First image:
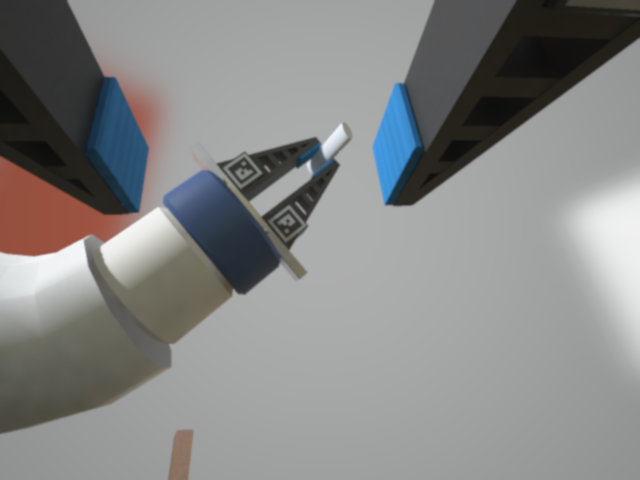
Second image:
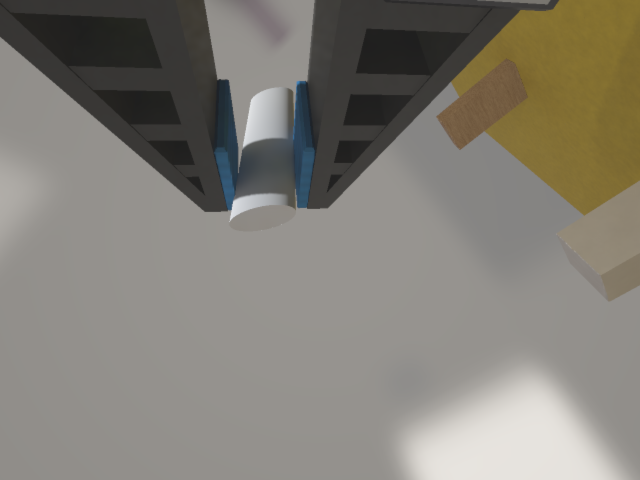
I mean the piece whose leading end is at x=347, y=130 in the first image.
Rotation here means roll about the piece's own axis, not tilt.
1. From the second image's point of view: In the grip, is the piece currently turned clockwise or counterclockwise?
Counterclockwise

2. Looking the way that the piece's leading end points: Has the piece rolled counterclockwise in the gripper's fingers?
Yes

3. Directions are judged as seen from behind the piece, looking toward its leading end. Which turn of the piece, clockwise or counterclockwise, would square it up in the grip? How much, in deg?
Clockwise, 18°
